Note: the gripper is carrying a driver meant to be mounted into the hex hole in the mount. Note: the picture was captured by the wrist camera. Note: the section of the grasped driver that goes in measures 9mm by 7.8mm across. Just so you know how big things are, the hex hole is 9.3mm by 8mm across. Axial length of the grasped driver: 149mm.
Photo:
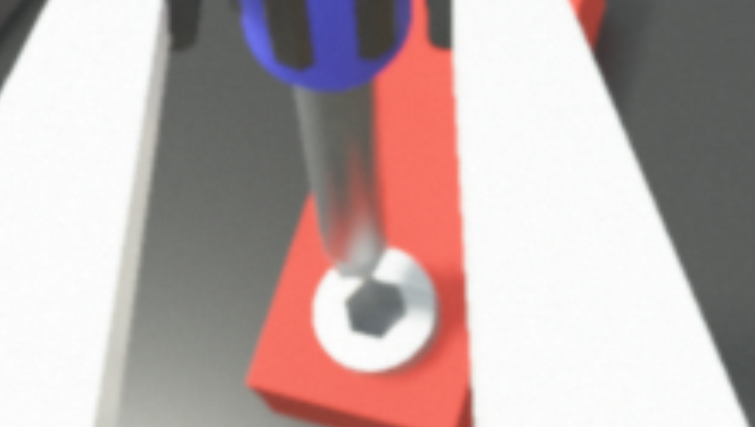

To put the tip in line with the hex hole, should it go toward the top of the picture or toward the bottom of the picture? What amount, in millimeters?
3.8 mm down
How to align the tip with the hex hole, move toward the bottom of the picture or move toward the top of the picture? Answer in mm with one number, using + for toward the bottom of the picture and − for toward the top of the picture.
3.8
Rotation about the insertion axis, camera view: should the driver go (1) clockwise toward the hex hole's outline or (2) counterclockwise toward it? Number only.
1
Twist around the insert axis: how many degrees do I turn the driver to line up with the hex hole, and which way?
18°, clockwise
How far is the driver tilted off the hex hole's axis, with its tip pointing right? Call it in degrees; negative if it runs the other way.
-12
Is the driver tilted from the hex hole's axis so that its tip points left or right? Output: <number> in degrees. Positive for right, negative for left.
-12
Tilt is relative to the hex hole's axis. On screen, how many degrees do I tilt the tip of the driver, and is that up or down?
5°, down
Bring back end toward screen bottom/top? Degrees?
Toward screen top, 5°
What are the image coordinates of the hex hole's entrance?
(374, 307)
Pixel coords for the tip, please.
(355, 251)
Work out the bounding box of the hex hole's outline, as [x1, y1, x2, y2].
[344, 277, 405, 338]
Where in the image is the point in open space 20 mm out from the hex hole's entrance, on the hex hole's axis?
(339, 258)
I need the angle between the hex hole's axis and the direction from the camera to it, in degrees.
23
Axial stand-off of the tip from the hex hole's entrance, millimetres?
12.0 mm
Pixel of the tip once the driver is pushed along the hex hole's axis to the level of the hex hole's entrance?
(376, 280)
